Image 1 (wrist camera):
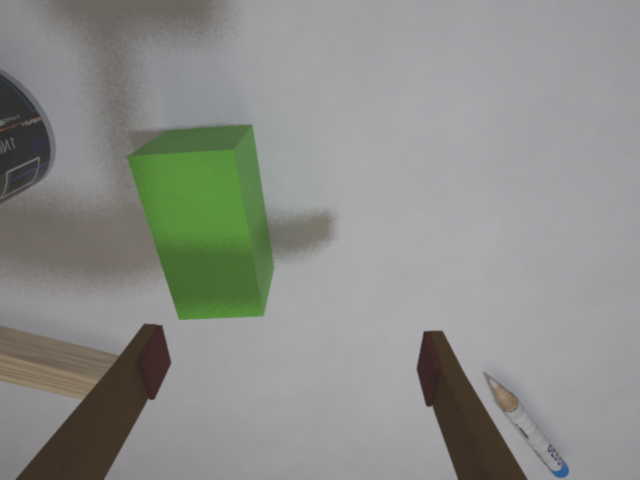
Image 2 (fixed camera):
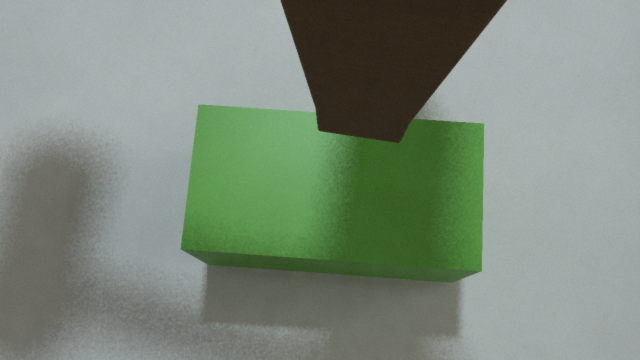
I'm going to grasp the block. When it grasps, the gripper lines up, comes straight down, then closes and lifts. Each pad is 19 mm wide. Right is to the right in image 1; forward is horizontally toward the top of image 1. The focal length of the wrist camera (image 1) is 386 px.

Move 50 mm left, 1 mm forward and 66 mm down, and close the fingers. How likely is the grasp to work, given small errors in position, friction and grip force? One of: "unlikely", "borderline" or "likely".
borderline

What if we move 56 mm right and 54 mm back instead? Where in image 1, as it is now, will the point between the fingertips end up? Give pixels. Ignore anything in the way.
(425, 440)

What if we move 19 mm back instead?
(294, 382)

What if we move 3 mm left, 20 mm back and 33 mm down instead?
(294, 326)

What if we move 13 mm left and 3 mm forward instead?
(257, 341)

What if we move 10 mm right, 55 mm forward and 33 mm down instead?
(321, 174)

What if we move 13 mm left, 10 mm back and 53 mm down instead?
(275, 285)

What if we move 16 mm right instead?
(338, 347)
